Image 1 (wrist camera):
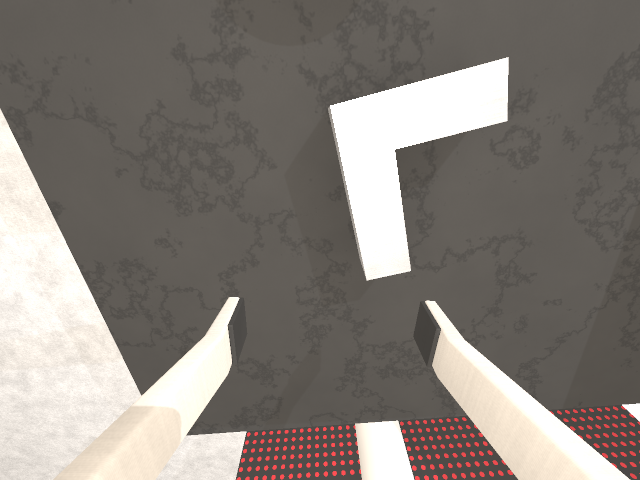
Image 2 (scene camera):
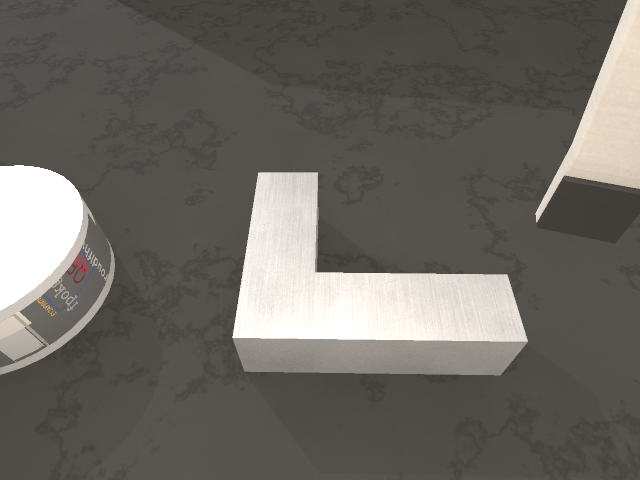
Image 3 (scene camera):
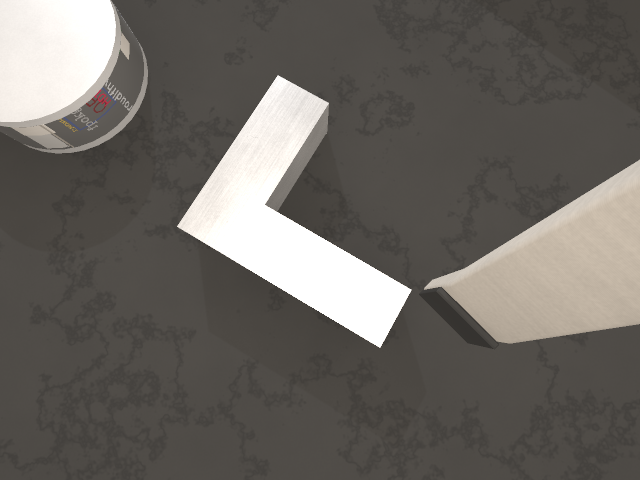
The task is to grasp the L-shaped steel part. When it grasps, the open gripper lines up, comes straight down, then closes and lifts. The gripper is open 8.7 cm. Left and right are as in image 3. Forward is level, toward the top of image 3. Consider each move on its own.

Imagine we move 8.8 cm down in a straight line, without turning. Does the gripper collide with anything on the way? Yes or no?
Yes

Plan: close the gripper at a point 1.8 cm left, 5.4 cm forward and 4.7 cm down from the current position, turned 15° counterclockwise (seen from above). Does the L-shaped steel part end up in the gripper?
Yes.

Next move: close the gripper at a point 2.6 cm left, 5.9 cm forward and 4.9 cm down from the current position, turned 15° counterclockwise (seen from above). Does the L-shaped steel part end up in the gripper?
Yes

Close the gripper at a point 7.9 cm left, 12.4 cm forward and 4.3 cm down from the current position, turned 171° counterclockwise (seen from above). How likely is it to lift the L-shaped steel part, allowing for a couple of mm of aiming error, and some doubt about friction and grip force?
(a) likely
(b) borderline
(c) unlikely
c

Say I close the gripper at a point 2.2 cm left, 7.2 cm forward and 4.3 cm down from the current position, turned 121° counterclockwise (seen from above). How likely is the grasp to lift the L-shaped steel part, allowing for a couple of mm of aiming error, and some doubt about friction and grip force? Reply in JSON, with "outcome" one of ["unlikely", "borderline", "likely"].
{"outcome": "borderline"}

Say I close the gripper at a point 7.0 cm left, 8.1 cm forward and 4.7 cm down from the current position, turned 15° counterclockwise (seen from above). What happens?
A finger hits the L-shaped steel part on the way in.

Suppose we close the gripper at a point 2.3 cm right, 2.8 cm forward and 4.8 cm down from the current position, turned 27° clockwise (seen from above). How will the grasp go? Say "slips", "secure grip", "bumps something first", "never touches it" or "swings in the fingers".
slips

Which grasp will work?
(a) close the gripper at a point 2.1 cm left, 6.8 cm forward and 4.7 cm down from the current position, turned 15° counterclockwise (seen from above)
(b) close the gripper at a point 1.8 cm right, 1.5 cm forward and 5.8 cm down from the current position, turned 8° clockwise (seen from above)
(a)
